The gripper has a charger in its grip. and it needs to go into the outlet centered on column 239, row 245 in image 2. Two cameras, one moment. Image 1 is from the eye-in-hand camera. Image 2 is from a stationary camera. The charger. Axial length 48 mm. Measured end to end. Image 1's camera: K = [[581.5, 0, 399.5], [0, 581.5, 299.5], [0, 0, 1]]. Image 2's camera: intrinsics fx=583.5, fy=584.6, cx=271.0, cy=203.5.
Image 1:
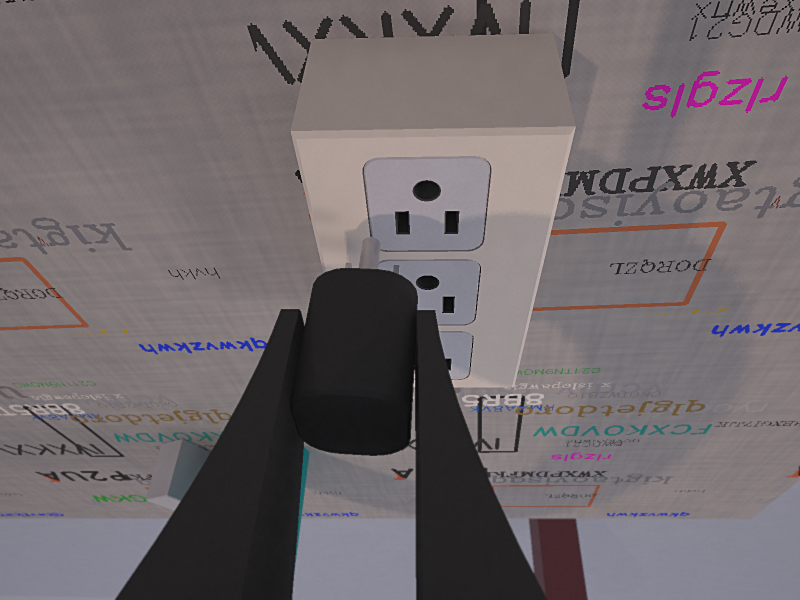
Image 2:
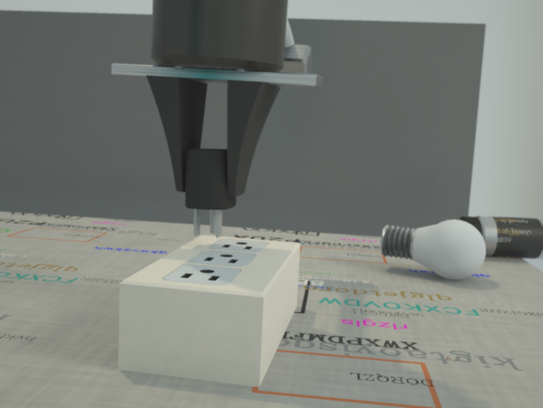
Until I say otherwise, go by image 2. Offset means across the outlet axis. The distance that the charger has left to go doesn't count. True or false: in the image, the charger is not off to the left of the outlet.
False

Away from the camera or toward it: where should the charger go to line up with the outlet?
Away from it

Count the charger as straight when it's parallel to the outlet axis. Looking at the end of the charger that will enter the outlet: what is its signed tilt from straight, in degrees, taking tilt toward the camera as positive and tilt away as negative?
2°

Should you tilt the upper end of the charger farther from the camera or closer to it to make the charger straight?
closer
